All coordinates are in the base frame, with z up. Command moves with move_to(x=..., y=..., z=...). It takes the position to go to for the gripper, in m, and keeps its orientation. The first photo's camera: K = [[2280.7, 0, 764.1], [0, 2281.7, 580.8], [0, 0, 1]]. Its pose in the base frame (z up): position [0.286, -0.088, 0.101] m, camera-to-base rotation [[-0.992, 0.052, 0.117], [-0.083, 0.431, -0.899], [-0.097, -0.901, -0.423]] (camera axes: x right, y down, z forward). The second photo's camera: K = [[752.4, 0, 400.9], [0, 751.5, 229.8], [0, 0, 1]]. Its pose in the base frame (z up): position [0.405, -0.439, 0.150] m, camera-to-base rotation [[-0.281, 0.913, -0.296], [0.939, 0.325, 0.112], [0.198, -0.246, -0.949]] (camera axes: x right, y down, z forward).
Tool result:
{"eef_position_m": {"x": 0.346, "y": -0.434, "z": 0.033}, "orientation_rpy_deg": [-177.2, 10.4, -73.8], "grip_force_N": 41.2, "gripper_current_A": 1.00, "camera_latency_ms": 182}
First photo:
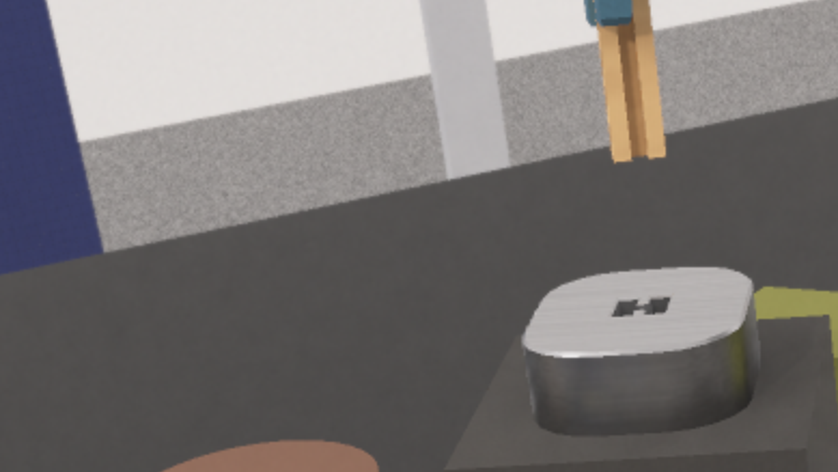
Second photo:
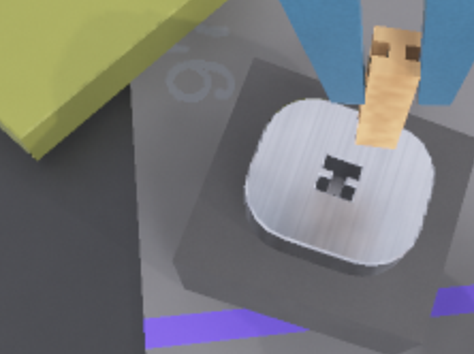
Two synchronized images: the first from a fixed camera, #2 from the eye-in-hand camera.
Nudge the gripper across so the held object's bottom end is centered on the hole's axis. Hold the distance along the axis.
move_to(x=0.349, y=-0.438, z=0.033)
